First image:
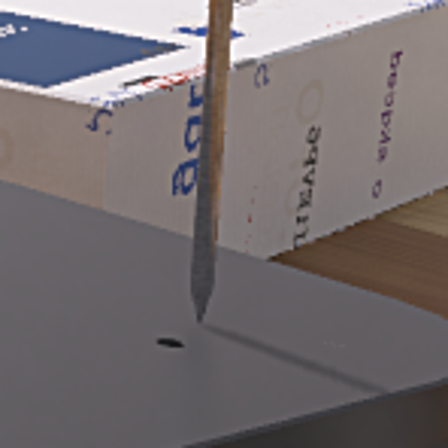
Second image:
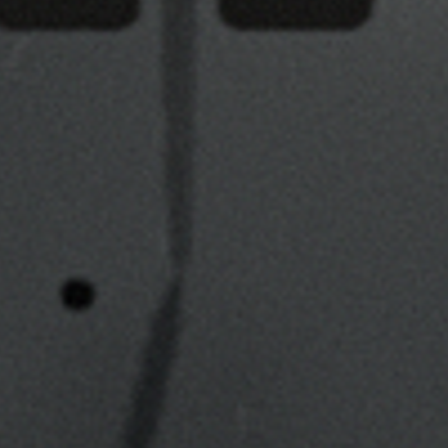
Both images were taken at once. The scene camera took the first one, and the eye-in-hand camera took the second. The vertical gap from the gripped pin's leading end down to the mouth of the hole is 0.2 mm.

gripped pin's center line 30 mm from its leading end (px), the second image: [179, 29]
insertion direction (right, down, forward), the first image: [-0.05, 0.93, 0.36]
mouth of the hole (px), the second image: [77, 294]

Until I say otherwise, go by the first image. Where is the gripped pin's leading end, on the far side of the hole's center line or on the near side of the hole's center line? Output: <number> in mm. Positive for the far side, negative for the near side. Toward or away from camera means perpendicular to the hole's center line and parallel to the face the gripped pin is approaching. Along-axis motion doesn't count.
7

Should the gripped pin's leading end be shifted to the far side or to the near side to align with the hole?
near side

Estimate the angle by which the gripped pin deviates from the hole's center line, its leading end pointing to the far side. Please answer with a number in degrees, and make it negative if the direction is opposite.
-1.3
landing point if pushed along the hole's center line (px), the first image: [199, 323]

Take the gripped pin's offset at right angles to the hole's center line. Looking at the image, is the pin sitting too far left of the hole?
No

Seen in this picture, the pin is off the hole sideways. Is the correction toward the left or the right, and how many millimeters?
Toward the left, 2 mm
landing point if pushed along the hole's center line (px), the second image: [179, 271]
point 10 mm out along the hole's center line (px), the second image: [71, 233]

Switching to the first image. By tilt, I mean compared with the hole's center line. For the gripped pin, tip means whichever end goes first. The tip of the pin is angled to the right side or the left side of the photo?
It is angled to the right side.
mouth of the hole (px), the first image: [171, 342]
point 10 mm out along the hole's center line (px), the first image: [183, 238]
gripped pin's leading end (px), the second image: [179, 270]
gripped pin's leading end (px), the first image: [199, 322]
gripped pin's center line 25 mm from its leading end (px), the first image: [217, 59]
